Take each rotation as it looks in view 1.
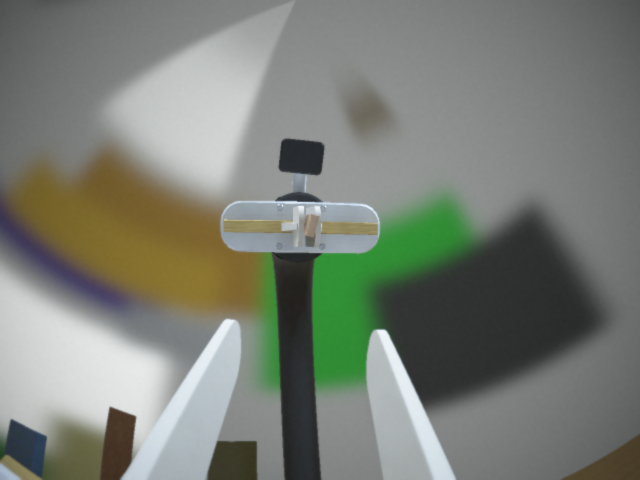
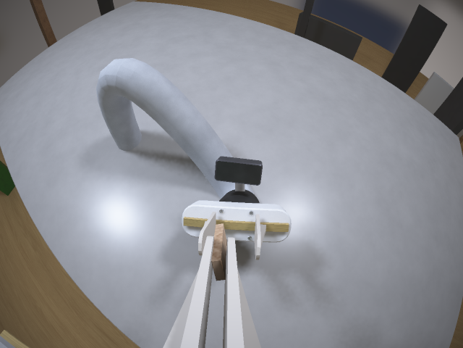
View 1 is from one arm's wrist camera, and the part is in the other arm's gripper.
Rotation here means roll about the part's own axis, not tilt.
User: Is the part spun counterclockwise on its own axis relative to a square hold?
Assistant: no
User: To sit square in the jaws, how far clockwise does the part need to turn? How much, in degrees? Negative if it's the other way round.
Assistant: -13.3
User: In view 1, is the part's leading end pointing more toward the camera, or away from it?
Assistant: toward
